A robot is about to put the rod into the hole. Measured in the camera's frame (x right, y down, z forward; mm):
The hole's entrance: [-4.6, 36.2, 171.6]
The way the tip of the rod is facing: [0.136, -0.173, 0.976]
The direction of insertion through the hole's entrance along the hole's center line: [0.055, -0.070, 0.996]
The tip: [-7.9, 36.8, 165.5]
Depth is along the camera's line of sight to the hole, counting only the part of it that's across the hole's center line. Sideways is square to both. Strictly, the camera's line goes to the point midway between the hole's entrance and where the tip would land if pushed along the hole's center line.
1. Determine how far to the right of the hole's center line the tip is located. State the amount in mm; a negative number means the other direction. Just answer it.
-3

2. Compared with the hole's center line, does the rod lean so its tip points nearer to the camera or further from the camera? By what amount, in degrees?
7° nearer

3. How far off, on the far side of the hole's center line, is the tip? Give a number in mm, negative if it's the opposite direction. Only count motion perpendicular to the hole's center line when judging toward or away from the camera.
+1

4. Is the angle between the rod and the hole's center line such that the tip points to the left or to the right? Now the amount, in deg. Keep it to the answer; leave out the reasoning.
3° right
